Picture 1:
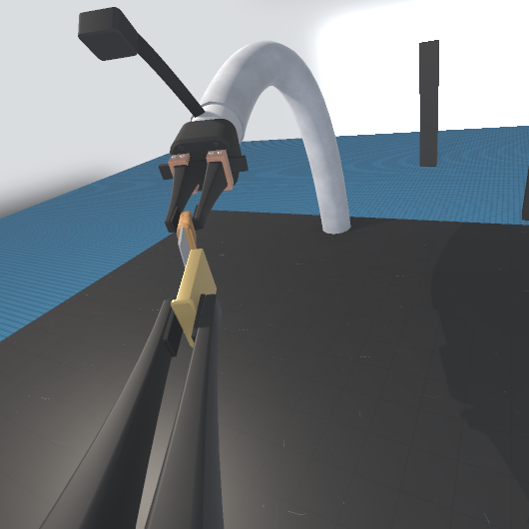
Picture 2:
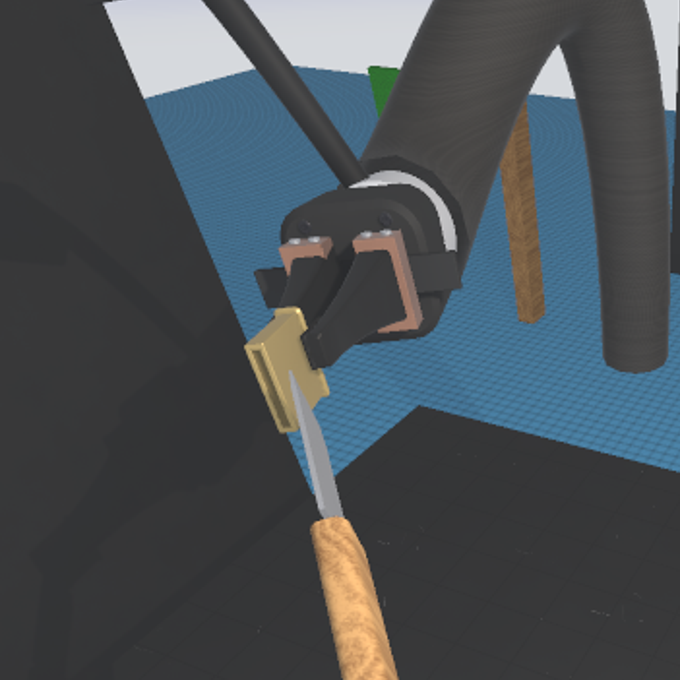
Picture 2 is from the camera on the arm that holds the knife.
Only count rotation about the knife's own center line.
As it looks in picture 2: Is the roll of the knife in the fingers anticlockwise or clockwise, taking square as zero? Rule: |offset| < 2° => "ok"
Clockwise

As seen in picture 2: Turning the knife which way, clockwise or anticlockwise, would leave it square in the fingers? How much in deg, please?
Anticlockwise, 3°

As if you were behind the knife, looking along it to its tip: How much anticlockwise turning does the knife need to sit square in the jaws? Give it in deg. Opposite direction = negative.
3

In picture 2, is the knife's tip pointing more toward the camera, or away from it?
Away
